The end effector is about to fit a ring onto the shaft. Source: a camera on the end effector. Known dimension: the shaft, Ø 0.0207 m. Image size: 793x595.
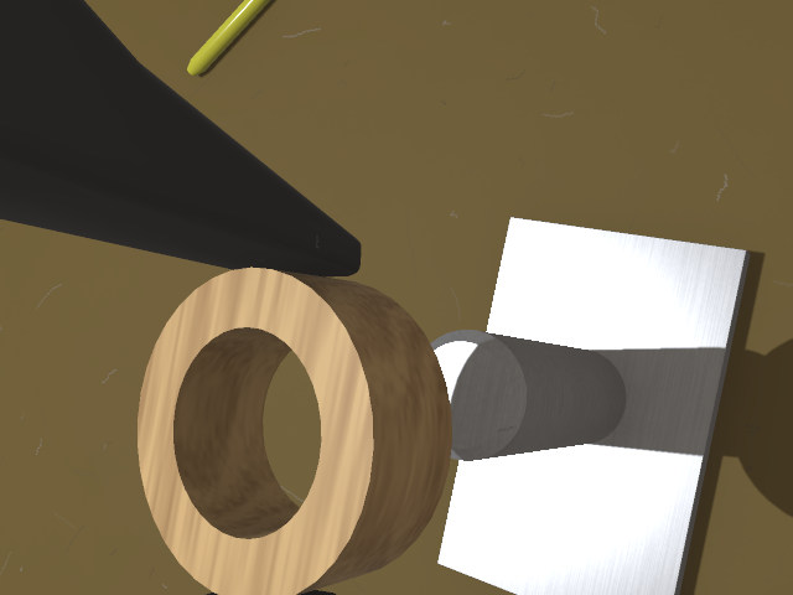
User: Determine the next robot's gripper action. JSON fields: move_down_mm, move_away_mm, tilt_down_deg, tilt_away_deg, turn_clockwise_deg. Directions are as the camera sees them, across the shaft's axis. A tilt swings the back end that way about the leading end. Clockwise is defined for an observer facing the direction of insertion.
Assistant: {"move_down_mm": -3.9, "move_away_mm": -0.6, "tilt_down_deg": -1, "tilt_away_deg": -6, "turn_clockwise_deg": 0}
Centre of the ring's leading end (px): (329, 425)
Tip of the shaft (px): (459, 394)
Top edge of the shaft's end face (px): (458, 341)
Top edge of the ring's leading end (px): (326, 281)
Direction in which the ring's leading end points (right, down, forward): [0.59, 0.08, 0.81]
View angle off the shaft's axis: 26°
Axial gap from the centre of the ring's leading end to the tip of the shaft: 35 mm
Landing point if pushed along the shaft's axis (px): (457, 419)
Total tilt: 6°
